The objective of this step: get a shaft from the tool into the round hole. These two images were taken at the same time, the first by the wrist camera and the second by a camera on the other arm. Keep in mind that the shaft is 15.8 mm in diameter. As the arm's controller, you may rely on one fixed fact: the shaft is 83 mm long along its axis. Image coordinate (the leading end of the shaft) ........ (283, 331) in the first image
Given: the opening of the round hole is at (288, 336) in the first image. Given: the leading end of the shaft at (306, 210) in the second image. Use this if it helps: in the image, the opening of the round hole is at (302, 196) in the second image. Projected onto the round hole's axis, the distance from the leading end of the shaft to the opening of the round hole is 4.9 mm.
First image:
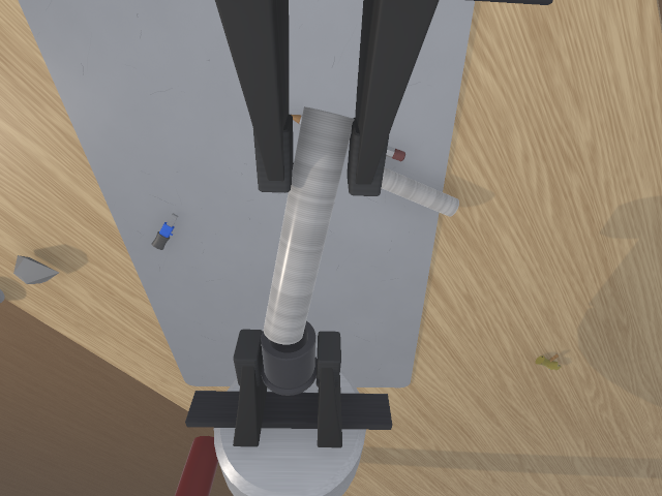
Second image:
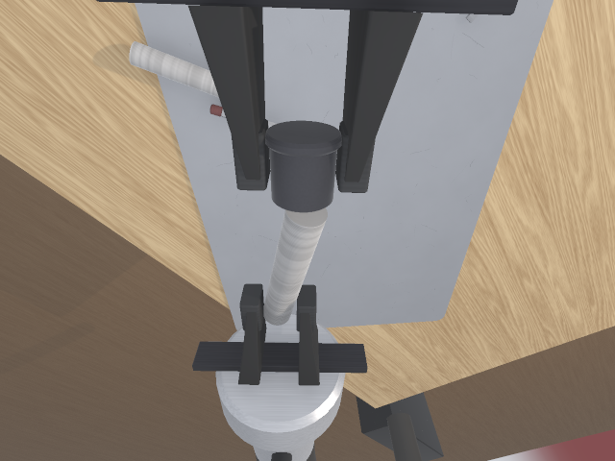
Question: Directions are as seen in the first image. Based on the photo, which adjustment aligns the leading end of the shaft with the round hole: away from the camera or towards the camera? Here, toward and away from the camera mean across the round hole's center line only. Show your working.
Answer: The first image: tip at (283, 331), round hole at (288, 336)
The second image: tip at (306, 210), round hole at (302, 196)
Let g be the gap along the axis, d the offset away from the first image's camera, and s the offset to the right in the first image
s ≈ -2.0 mm
In the first image it looks 2.0 mm out along the axis: 0.62 g + 0.78 d + 0.01 s = 2.0
In the second image it looks 5.1 mm out along the axis: 0.87 g - 0.48 d - 0.06 s = 5.1
Solving: g = 5.0 mm, d = -1.4 mm
Final answer: away
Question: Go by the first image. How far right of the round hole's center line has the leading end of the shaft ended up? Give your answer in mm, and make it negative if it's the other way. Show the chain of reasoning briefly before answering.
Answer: Tip at (283, 331), round hole at (288, 336)
Gap along the axis ≈ 4.9 mm
Pushed straight in, it lands at (283, 339)
Its miss has a component of 4.8 px left
Scale that way ≈ 2.48 px/mm
Offset = 4.8 / 2.48 = 1.9 mm
Final answer: -1.9
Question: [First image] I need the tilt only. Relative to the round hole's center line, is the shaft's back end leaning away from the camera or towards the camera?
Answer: away
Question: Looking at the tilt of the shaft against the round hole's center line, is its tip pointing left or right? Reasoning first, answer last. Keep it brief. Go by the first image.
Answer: Tip at (283, 331)
50 mm back along its center line: (308, 213)
If it were straight, that would be at (278, 226)
The difference has a component of 31.7 px right
At about 3.08 px/mm, that's 31.7 / 3.08 = 10.3 mm
Its back end leans asin(10.3 / 50) = 12° that way, so its tip points left
Final answer: left
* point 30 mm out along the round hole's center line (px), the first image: (286, 282)
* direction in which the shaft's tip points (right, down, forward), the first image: [-0.22, 0.90, 0.38]
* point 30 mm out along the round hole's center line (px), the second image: (301, 259)
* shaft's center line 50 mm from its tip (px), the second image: (286, 281)
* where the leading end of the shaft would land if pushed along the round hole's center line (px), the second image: (307, 199)
